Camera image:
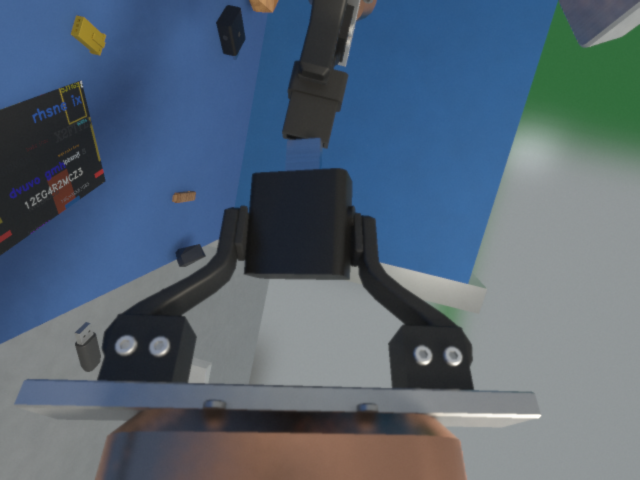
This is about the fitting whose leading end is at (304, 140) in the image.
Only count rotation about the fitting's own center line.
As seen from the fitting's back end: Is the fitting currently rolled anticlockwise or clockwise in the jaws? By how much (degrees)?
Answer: 19.0° anticlockwise

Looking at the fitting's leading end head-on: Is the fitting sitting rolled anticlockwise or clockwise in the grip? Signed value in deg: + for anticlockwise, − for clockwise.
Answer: -19.0

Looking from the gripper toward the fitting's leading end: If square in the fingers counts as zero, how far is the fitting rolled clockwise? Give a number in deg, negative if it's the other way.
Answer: -19.0

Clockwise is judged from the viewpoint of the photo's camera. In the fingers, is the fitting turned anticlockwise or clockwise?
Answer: anticlockwise
